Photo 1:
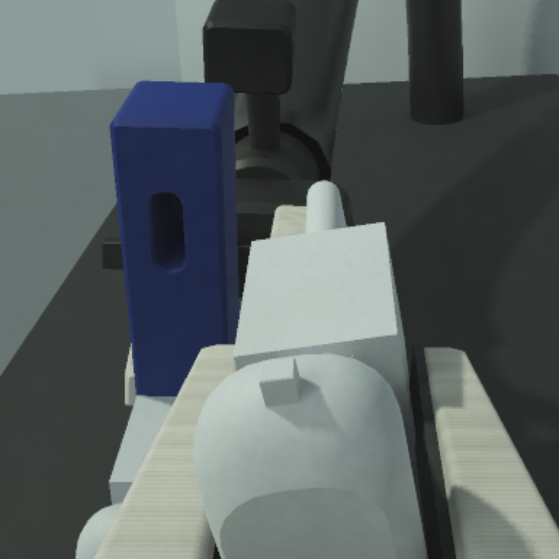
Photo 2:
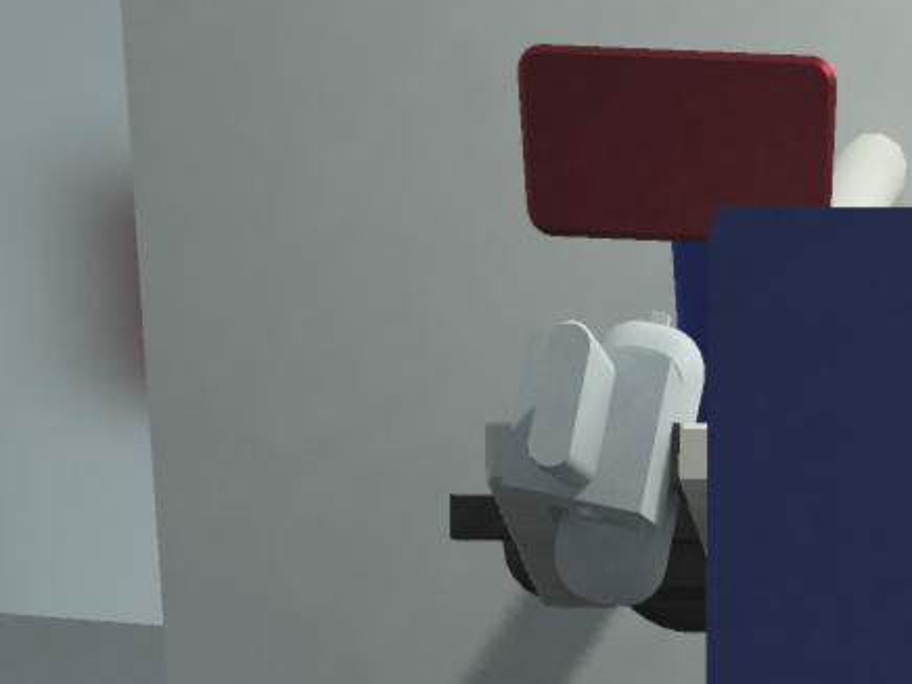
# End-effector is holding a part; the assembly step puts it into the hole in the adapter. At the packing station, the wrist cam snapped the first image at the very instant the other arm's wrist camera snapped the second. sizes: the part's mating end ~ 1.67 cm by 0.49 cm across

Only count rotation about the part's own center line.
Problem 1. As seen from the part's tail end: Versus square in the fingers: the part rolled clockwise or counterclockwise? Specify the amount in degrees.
counterclockwise, 11.2 deg
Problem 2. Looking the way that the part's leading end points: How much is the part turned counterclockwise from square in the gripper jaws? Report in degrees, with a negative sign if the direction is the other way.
11.2
